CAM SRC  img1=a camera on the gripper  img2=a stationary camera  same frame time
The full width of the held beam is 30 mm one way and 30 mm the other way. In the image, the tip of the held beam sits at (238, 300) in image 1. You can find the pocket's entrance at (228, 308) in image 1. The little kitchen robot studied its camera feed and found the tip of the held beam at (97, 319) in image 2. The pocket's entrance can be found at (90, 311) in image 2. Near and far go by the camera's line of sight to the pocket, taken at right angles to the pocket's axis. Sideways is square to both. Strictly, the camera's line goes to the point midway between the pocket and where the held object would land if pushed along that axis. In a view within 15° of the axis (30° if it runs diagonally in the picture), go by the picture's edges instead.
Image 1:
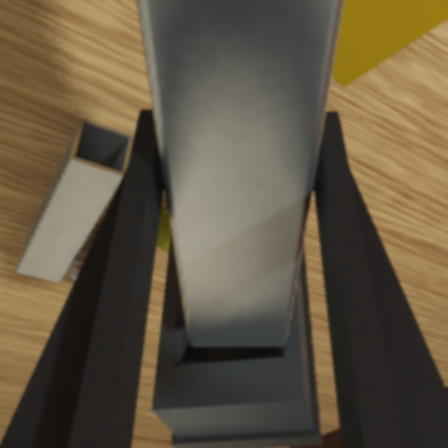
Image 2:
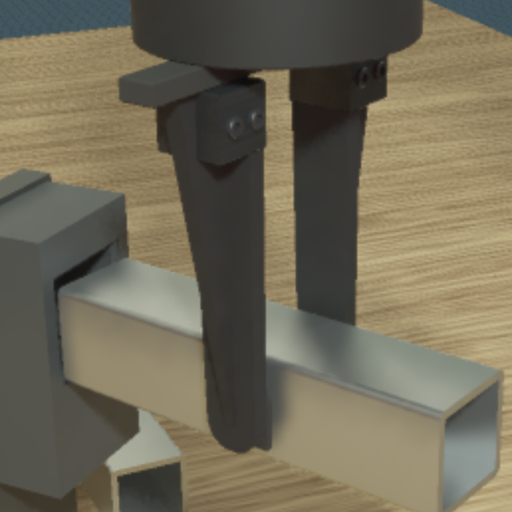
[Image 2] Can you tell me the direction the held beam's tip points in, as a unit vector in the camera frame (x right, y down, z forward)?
[-0.78, -0.21, 0.60]
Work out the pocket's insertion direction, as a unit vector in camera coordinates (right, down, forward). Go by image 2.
[-0.88, -0.14, 0.45]
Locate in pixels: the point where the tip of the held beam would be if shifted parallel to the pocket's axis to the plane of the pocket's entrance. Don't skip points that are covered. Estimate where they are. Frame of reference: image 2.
(83, 316)
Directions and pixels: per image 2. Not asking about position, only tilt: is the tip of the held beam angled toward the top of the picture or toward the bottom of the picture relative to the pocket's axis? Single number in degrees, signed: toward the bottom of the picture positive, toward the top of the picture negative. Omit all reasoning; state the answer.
-5
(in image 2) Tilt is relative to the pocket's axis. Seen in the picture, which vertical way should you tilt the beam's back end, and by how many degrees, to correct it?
Up, 5°
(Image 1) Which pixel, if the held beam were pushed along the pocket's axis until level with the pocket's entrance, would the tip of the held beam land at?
(241, 308)
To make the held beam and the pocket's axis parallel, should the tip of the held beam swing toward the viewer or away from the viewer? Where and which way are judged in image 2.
Toward
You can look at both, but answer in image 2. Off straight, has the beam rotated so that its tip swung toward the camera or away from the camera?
Away from the camera
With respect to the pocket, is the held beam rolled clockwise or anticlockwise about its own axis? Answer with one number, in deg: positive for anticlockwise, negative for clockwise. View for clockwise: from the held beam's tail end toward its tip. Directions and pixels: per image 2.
0
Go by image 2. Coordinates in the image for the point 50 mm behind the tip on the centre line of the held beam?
(229, 363)
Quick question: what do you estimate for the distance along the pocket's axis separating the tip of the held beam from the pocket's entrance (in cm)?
0.51 cm
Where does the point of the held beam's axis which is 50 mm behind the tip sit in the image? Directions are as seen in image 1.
(238, 205)
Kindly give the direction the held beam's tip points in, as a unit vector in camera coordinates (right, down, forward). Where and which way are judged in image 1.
[-0.02, 0.67, 0.74]
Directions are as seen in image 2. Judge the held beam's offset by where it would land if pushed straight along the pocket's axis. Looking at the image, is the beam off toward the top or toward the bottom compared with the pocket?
It's off toward the bottom of the image.
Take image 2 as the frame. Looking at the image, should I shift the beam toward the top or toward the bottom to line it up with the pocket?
Shift it toward the top of the image.
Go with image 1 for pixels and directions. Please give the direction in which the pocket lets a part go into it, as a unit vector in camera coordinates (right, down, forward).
[0.17, 0.66, 0.73]
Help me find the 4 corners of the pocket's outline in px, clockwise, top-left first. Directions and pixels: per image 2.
(57, 282), (115, 246), (121, 338), (65, 379)
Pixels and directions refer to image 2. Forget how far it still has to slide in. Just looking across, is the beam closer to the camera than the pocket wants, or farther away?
closer
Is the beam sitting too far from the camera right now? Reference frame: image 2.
No
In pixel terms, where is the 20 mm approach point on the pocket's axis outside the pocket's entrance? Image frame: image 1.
(215, 277)
